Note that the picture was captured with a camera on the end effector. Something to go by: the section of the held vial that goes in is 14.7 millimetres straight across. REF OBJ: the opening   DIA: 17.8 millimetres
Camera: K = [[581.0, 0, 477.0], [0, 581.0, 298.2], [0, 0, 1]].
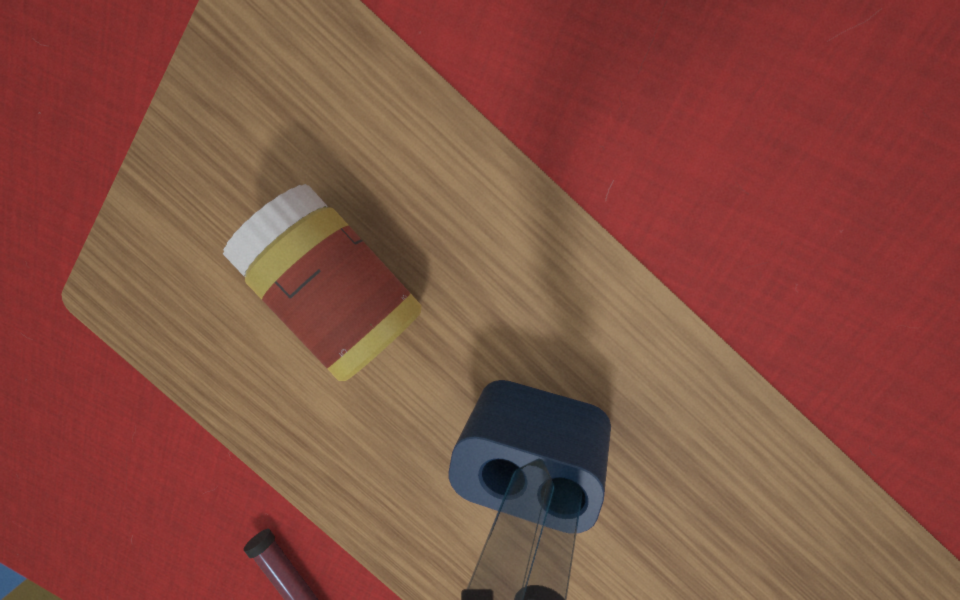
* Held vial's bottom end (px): x=539, y=463
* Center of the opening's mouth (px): x=502, y=479
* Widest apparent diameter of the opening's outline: 45 px
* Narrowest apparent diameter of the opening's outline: 35 px
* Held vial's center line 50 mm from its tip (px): x=506, y=561
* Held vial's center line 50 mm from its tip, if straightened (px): x=510, y=571
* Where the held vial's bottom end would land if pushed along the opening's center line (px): x=545, y=441
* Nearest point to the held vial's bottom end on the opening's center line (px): x=494, y=502
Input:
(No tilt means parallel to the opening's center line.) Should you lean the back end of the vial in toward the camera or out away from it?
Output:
away
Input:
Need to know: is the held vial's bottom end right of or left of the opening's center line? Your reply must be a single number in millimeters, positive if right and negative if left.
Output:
+11.5
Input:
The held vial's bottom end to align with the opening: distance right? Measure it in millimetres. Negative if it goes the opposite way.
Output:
-11.5
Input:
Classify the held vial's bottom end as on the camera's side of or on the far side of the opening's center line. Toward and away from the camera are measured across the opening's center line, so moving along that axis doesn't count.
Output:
Camera's side
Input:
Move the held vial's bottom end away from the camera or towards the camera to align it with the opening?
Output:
Away
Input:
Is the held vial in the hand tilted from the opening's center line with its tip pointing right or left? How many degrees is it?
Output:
Right, 2°
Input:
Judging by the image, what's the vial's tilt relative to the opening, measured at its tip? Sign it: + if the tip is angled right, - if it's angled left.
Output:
2°
